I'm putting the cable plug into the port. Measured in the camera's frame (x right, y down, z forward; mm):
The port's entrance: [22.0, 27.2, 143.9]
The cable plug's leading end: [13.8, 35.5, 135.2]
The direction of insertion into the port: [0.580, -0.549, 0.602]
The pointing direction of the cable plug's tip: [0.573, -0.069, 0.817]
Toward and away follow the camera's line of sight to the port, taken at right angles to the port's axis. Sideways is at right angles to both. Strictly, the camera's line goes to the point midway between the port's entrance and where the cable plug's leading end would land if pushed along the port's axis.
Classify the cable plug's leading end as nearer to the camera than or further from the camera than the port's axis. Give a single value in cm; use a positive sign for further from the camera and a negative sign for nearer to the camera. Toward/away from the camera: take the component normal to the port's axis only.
0.02
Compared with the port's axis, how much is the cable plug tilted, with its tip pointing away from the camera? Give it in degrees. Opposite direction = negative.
28
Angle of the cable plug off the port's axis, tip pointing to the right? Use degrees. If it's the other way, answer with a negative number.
13
